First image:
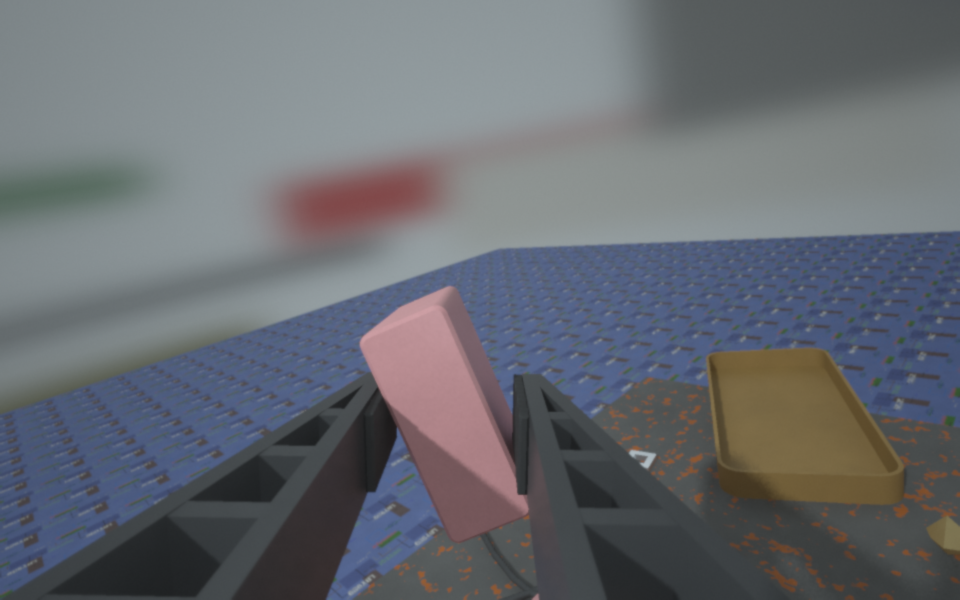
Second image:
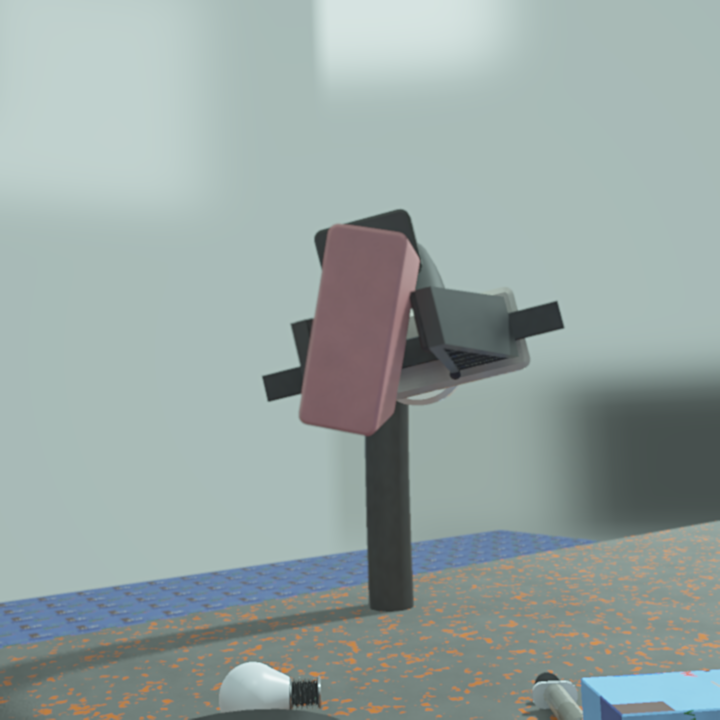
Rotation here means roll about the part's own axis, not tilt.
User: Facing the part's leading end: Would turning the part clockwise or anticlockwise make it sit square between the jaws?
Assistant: Anticlockwise
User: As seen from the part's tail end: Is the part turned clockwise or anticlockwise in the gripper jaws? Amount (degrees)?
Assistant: 24° anticlockwise
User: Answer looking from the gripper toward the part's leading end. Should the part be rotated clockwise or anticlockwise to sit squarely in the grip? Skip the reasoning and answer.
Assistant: Clockwise
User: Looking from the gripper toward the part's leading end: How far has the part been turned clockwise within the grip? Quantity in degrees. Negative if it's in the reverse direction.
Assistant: -24
